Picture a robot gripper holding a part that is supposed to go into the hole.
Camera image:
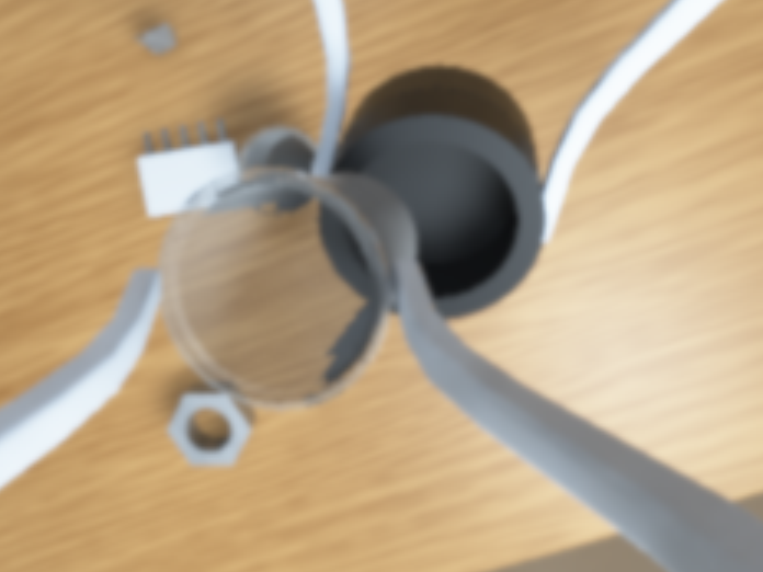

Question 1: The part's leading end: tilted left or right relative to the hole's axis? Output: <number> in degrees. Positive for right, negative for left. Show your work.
Leading end at (347, 242)
30 mm back along its center line: (290, 277)
If it were straight, that would be at (323, 328)
The difference has a component of 40.7 px left
At about 6.76 px/mm, that's 40.7 / 6.76 = 6.0 mm
Its tail end leans asin(6.0 / 30) = 12° that way, so its leading end points right
Answer: 12
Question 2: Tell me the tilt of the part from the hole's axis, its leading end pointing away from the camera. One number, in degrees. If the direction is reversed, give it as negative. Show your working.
Leading end at (347, 242)
30 mm back along its center line: (290, 277)
If it were straight, that would be at (323, 328)
The difference has a component of 39.0 px towards the camera
At about 5.85 px/mm, that's 39.0 / 5.85 = 6.7 mm
Its tail end leans asin(6.7 / 30) = 13° that way, so its leading end points away from the camera
Answer: 13
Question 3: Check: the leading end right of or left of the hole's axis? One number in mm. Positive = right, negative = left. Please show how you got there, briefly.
Leading end at (347, 242), hole at (429, 223)
Gap along the axis ≈ 13.7 mm
Pushed straight in, it lands at (356, 211)
Its miss has a component of 74.3 px left
Scale that way ≈ 5.35 px/mm
Offset = 74.3 / 5.35 = 13.9 mm
Answer: -13.9
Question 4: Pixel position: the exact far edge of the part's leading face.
(332, 306)
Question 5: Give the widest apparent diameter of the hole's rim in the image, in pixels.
175 px
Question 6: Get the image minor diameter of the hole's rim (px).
157 px
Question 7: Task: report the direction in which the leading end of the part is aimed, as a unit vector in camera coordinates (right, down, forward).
[0.37, -0.19, 0.91]
